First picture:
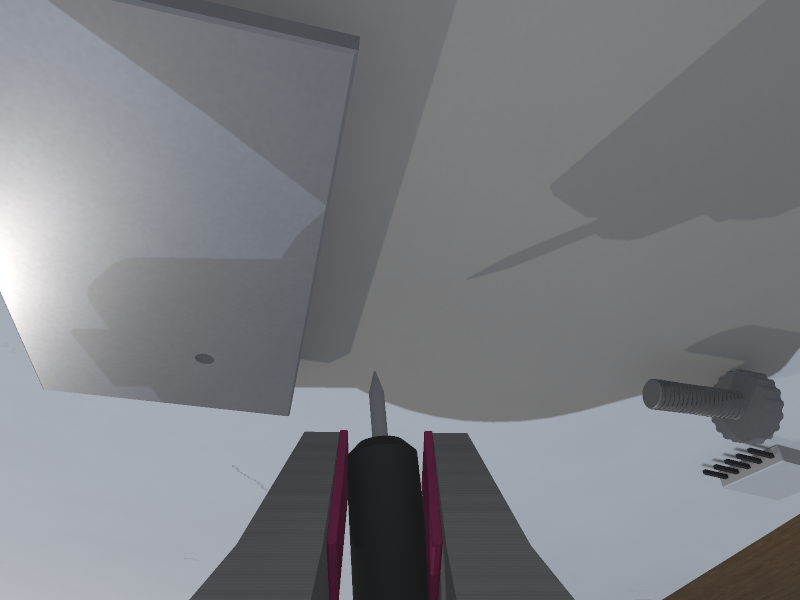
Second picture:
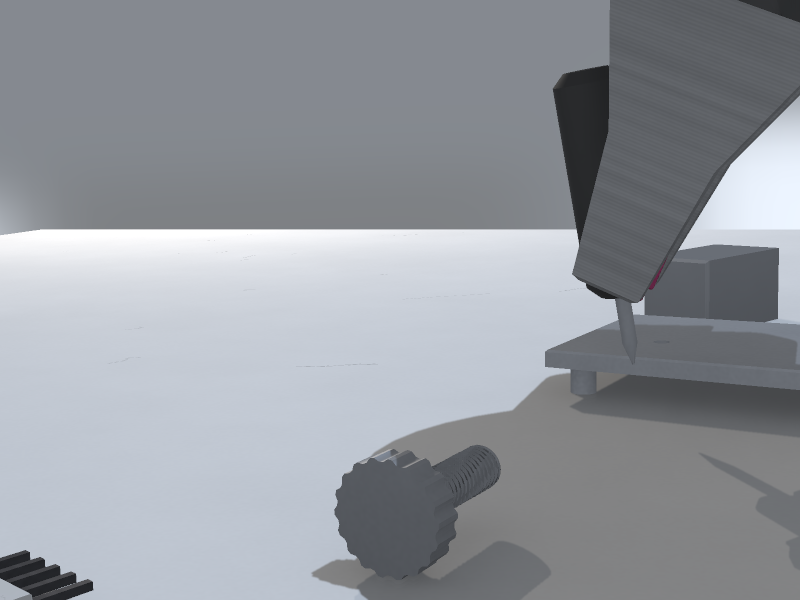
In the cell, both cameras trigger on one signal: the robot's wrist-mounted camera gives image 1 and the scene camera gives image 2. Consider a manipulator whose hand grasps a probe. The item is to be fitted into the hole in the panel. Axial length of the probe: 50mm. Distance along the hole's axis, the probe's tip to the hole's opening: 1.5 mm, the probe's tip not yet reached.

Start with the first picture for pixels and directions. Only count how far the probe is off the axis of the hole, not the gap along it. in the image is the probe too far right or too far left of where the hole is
too far right
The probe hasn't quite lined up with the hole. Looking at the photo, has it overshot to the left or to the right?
It has overshot to the right.
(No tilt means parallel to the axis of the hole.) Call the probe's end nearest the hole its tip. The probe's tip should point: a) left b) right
b
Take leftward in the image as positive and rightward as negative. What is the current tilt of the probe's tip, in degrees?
7°
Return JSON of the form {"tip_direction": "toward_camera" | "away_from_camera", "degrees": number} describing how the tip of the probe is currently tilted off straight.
{"tip_direction": "toward_camera", "degrees": 7}
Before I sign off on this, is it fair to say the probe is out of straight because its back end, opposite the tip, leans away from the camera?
Yes
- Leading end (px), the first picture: (374, 371)
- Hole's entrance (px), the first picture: (204, 358)
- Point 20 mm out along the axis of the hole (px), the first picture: (175, 470)
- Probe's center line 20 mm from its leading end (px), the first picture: (384, 490)
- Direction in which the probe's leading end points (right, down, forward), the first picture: [-0.10, -0.85, 0.52]
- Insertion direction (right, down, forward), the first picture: [0.00, -0.77, 0.64]
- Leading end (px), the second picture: (633, 364)
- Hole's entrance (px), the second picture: (661, 341)
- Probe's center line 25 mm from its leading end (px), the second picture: (610, 221)
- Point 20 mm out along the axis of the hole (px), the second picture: (661, 239)
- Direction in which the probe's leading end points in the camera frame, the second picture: [0.20, 0.96, 0.19]
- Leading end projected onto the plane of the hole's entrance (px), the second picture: (633, 373)
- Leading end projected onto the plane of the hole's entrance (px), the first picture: (374, 364)
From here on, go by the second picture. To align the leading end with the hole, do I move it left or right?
Right
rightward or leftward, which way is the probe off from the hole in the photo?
leftward
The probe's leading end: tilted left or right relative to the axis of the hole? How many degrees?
9° right
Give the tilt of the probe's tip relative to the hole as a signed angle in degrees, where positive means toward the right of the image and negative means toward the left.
+9°
